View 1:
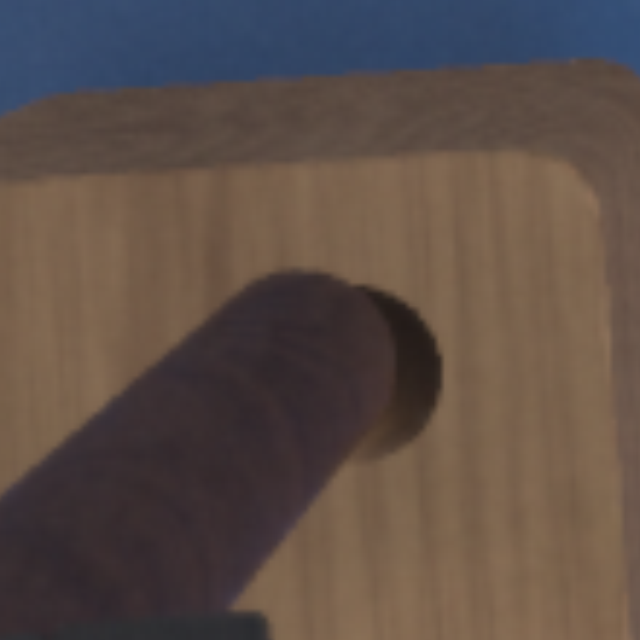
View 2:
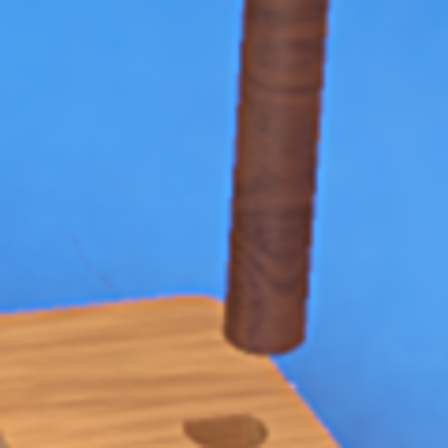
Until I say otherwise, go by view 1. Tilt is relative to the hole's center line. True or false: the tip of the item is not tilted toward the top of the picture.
False
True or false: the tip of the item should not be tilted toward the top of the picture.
True
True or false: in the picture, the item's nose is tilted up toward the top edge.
True
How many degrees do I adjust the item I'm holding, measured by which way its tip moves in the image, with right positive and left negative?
-2°
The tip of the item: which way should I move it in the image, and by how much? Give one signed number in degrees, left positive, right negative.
2°
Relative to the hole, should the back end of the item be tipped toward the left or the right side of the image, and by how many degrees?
Toward the right side, 2 degrees
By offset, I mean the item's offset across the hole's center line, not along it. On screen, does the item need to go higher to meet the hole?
No
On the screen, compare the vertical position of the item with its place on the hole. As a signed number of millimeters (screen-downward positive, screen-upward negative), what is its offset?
-4 mm
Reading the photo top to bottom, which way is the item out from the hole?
Toward the top
